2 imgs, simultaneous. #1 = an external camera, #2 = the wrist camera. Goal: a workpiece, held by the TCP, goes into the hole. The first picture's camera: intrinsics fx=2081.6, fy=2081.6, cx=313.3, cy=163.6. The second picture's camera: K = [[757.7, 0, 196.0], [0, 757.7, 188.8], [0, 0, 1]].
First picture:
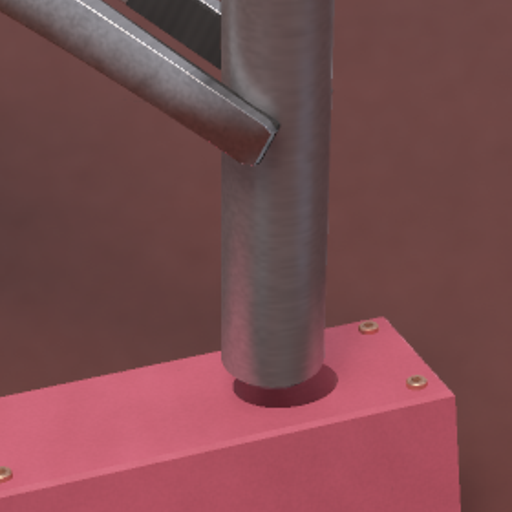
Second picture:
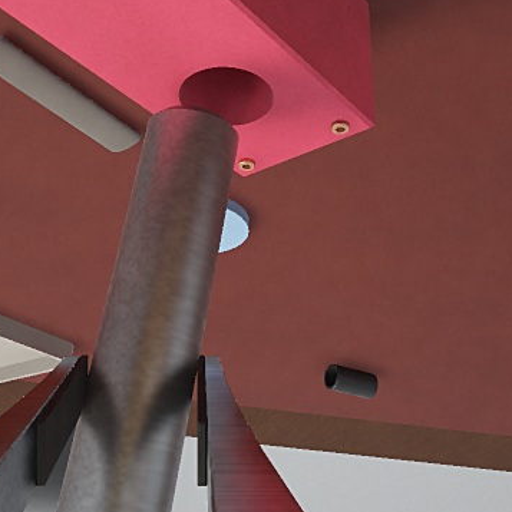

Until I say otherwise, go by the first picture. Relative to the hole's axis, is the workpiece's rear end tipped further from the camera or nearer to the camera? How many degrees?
9° nearer
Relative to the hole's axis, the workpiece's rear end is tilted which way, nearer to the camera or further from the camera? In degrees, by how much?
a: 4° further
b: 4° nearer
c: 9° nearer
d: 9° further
c
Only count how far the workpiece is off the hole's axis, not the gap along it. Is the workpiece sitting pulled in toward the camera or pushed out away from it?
Pulled in toward the camera, 5.6 mm.
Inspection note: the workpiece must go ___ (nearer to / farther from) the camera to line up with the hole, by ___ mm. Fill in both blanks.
Farther from, 5.6 mm
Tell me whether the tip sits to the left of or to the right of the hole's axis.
left
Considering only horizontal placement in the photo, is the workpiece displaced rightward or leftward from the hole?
It's displaced leftward.
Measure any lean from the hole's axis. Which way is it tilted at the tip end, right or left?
left
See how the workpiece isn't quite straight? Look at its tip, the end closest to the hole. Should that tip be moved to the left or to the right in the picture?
Right
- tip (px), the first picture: (272, 365)
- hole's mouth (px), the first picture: (285, 382)
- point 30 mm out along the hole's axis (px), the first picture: (273, 238)
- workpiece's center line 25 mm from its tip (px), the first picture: (274, 252)
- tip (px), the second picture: (195, 123)
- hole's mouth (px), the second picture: (226, 97)
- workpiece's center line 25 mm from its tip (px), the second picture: (171, 236)
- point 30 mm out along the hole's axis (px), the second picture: (217, 222)
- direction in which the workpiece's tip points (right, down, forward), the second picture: [0.18, -0.91, 0.38]
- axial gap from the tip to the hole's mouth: 6.8 mm
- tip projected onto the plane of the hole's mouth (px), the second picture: (197, 97)
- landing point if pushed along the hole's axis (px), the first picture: (275, 397)
